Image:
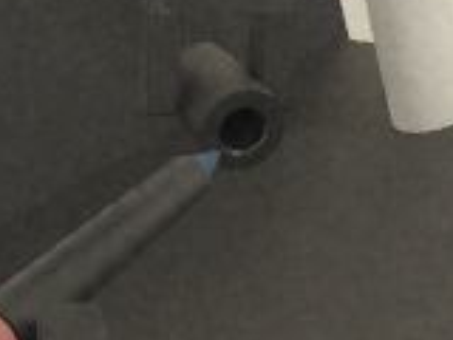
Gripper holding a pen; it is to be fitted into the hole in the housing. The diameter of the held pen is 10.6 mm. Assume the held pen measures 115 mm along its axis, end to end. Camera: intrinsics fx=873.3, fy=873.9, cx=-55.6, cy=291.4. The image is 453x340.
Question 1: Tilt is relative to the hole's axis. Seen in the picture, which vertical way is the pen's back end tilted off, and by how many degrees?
Up, 3°
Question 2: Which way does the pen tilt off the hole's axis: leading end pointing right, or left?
Right
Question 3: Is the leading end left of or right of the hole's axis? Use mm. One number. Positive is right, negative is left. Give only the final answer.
-8.7
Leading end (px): (219, 151)
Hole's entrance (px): (242, 131)
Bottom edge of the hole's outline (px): (238, 152)
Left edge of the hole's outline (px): (219, 131)
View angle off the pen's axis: 22°
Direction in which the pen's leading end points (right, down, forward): [0.55, -0.38, 0.75]
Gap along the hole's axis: 11.4 mm
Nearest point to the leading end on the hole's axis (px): (257, 148)
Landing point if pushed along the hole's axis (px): (205, 134)
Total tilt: 34°
